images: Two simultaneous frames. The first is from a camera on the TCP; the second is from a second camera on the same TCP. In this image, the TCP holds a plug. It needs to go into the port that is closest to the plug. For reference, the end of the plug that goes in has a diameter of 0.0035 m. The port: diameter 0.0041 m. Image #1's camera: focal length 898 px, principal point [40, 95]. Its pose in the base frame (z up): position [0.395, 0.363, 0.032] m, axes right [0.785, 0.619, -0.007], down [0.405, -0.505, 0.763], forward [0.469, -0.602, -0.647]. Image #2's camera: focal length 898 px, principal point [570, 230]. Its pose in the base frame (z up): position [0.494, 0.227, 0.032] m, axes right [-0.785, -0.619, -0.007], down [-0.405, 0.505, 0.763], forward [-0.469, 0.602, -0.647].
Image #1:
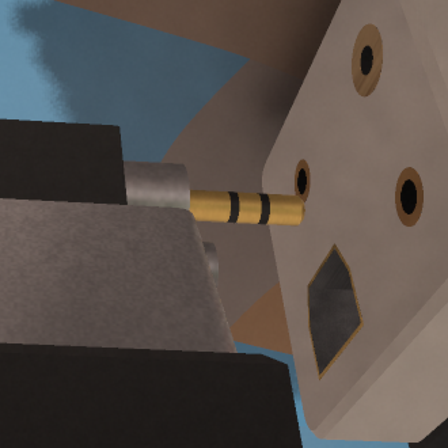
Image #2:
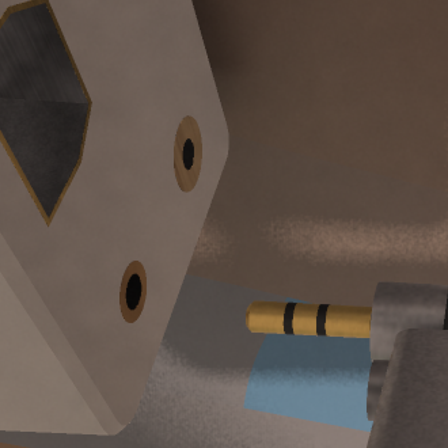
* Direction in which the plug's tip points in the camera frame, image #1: [1.00, 0.06, 0.06]
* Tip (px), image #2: [248, 316]
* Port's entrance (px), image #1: [409, 196]
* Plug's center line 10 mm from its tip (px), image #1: [215, 206]
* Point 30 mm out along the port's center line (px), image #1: [155, 183]
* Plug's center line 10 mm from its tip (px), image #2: [340, 320]
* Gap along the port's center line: 13 mm
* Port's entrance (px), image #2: [133, 291]
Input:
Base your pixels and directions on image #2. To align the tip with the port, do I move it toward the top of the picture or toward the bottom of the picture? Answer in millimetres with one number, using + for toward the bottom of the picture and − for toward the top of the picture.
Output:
-2
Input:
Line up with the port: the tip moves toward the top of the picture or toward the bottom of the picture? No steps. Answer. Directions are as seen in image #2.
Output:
Up
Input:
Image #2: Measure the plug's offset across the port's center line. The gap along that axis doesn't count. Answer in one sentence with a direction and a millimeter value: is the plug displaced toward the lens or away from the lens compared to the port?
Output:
It is displaced 2 mm toward the lens.
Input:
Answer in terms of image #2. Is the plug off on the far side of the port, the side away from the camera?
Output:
No
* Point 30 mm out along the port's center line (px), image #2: [405, 306]
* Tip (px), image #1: [301, 210]
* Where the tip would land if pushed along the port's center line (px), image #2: [125, 309]
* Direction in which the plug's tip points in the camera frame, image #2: [-1.00, -0.06, -0.06]
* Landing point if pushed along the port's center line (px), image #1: [414, 216]
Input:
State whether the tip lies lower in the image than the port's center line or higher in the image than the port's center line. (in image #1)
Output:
Lower
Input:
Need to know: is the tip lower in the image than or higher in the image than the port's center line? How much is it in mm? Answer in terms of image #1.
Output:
2 mm lower
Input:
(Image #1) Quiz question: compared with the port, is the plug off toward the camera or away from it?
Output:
Toward it
